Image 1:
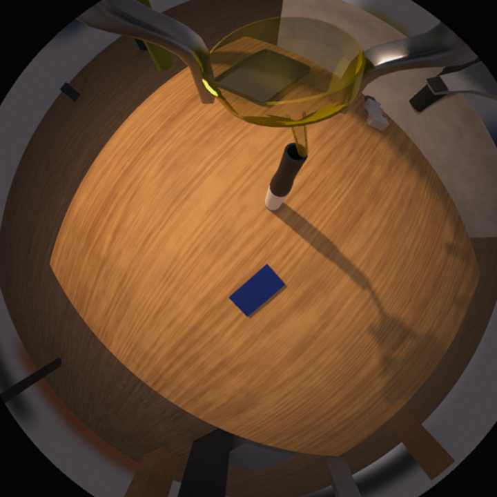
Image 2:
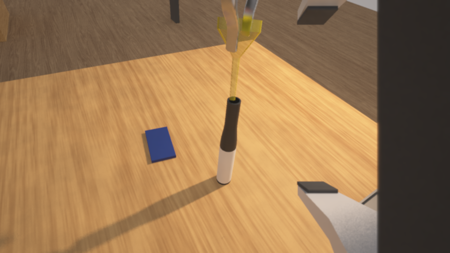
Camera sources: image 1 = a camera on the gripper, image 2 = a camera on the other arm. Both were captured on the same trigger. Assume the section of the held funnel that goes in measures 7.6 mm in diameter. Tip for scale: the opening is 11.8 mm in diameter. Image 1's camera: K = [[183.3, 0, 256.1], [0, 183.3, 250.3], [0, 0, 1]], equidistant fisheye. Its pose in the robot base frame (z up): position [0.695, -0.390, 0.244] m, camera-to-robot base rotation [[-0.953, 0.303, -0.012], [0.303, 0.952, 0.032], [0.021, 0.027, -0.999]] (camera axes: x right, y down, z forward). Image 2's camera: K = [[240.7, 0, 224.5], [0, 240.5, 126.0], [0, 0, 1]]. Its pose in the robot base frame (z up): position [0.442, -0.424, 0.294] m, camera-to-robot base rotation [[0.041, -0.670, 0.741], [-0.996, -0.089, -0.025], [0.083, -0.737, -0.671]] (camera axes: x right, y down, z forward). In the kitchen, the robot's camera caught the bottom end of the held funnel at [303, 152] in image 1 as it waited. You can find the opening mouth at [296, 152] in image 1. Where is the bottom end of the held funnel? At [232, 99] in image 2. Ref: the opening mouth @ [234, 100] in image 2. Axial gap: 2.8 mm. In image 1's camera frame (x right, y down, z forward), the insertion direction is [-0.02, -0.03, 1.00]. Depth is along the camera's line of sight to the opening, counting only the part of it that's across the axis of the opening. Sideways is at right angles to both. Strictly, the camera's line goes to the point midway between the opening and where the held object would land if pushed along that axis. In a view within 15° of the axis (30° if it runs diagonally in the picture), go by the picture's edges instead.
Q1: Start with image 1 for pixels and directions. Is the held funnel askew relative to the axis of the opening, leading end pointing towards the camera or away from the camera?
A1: Away
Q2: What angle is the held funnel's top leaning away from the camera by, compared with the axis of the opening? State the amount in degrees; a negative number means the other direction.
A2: -14
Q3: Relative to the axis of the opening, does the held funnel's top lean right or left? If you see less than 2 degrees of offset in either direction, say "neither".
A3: Left
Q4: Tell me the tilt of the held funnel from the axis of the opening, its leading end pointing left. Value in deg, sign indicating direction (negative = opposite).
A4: -14
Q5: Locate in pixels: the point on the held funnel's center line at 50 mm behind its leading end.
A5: [293, 104]
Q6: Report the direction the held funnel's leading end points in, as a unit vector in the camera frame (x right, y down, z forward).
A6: [0.30, -0.14, 0.94]
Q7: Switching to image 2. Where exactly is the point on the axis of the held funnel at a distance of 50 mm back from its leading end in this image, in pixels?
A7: [236, 50]
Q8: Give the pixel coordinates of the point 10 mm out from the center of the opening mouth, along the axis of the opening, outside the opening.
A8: [235, 92]
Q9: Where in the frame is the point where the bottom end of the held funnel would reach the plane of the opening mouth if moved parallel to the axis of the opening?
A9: [231, 101]
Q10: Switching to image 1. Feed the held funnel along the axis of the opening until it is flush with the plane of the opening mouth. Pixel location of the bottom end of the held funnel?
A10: [302, 154]
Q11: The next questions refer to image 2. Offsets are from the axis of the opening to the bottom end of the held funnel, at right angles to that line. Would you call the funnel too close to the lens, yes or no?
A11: Yes
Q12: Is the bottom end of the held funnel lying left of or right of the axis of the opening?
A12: Left
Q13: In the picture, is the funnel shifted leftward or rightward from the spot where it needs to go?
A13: It's shifted leftward.
